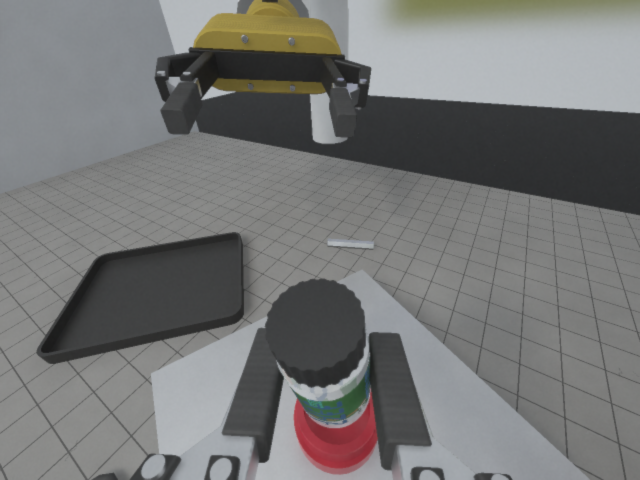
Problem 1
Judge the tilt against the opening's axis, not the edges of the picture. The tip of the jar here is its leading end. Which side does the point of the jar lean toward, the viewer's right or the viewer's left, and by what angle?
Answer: The viewer's right, 5.5°
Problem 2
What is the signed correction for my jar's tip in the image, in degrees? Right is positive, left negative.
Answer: -5.5°
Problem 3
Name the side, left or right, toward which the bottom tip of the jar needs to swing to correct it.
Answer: left
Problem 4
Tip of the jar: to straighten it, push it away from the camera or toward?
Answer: Toward
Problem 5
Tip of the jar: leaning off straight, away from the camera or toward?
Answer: Away
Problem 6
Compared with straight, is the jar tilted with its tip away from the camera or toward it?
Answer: It's tilted with its tip away from the camera.
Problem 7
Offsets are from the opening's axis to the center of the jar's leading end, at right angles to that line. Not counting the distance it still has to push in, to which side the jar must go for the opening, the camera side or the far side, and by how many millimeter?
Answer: To the far side, 0.7 mm.
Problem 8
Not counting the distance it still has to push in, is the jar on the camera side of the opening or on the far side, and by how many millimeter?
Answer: On the camera side, 0.7 mm.
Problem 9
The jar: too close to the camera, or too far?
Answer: Too close
